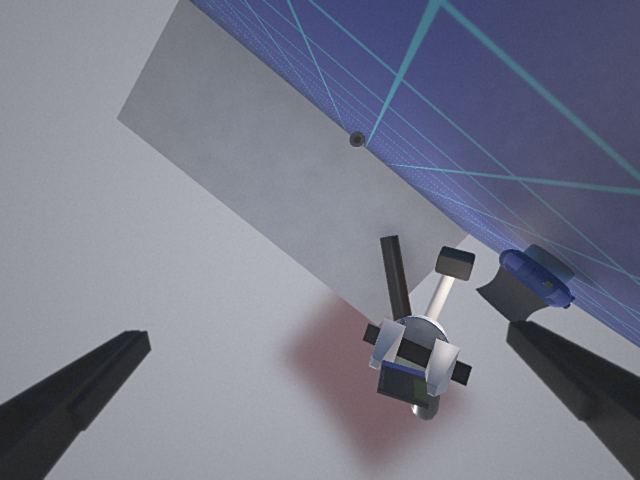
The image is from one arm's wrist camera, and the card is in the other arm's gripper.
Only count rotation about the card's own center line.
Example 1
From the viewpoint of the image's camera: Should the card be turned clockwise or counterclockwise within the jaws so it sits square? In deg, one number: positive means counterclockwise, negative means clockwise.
-5
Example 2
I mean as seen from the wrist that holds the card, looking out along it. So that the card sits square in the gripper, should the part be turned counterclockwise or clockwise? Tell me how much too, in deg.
counterclockwise, 5 degrees
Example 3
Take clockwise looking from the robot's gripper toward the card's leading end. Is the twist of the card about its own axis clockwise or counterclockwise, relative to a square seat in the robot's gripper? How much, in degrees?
clockwise, 5 degrees
